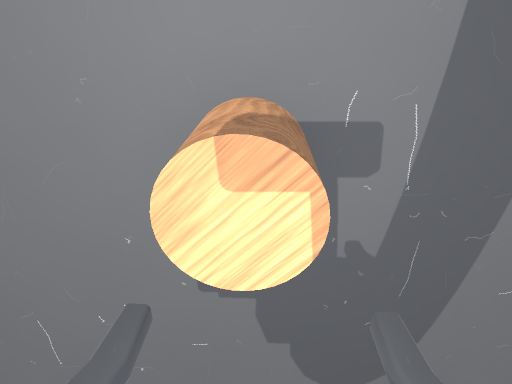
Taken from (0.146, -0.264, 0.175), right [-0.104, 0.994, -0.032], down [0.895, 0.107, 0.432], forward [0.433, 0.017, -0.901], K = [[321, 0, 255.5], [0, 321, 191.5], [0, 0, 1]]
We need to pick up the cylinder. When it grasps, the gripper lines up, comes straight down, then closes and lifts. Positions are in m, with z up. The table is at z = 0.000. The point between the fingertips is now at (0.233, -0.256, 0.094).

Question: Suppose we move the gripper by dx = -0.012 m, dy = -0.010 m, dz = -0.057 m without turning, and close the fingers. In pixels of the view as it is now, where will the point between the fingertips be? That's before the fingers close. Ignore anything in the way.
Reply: (245, 206)

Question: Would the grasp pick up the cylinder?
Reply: Yes
